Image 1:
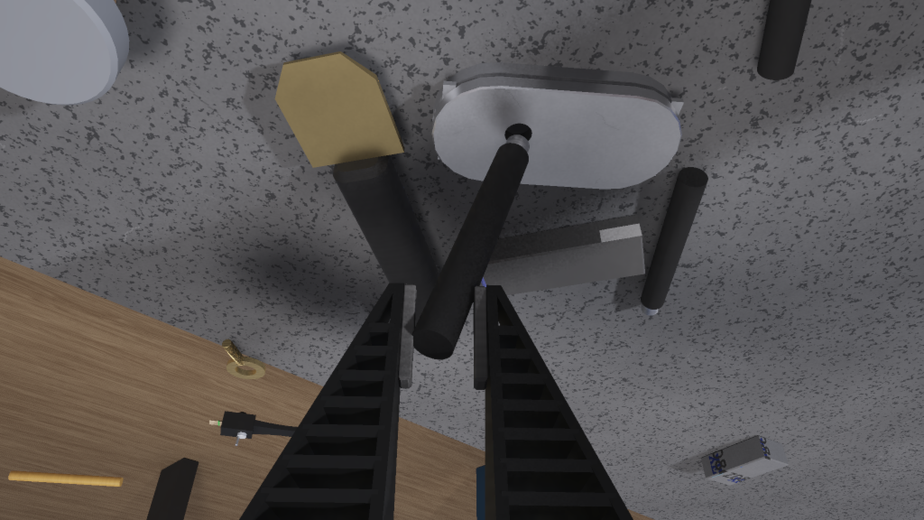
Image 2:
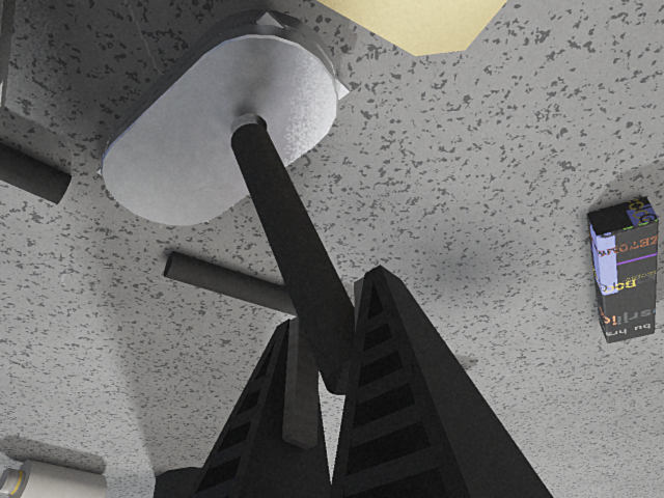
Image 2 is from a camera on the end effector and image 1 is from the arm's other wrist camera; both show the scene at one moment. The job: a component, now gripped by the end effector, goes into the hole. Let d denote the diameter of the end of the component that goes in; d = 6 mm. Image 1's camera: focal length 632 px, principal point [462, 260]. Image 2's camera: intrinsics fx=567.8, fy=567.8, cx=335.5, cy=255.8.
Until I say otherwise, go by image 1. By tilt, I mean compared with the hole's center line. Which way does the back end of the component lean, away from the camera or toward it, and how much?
Toward the camera, 10 degrees.
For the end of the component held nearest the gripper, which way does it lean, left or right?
left
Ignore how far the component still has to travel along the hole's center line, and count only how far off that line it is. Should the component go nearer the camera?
Yes
